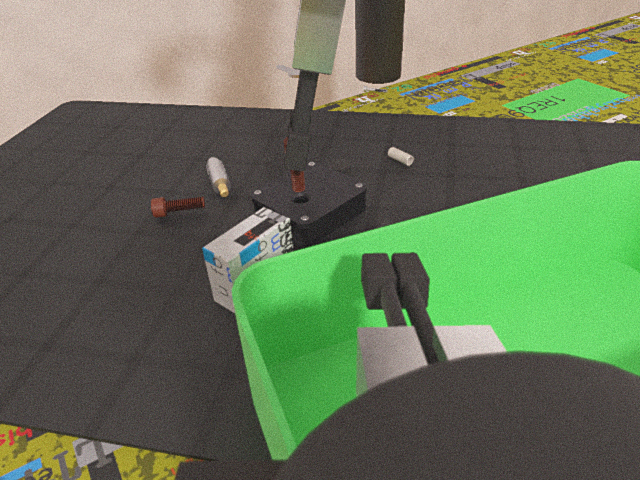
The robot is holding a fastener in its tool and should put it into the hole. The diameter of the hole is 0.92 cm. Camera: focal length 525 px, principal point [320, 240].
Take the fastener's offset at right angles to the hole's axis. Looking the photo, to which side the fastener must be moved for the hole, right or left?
Right
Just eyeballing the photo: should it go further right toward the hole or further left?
It should go further right.
